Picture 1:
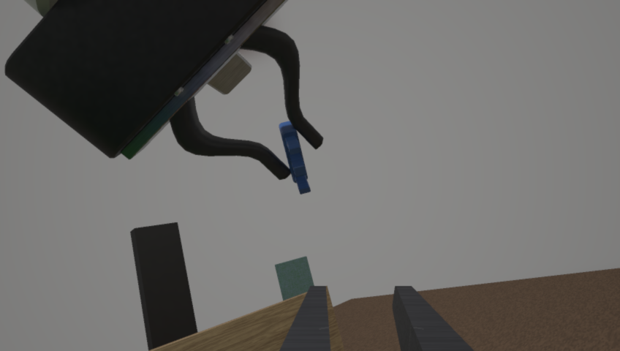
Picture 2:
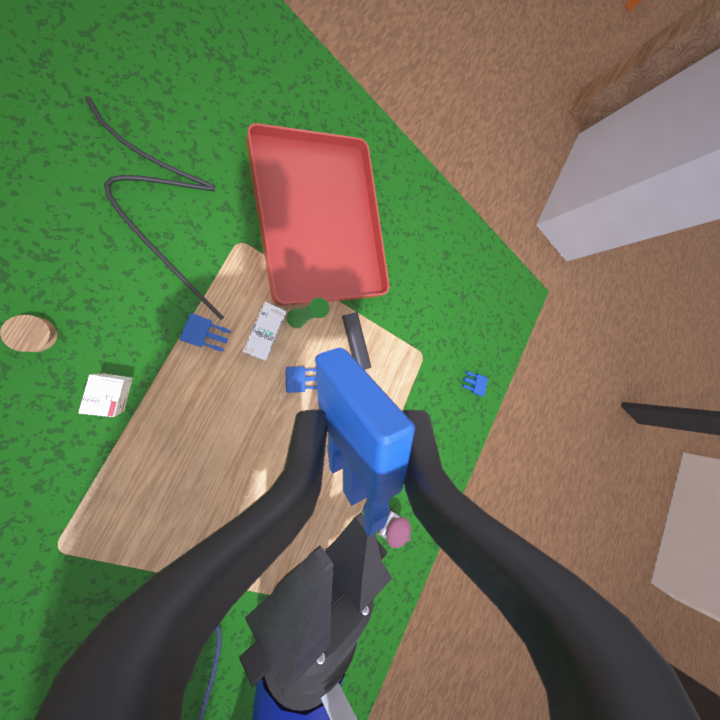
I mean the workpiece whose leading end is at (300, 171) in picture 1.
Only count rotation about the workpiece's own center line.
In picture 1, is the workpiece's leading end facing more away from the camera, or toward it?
toward
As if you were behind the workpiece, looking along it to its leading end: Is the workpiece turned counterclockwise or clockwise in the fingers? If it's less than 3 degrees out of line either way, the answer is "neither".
counterclockwise
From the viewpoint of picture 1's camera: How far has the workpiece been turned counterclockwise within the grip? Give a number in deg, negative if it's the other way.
-30
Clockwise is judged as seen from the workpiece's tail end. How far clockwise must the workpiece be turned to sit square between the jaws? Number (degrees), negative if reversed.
30
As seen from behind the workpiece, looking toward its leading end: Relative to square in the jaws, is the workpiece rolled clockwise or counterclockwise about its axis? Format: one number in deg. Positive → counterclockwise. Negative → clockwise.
30
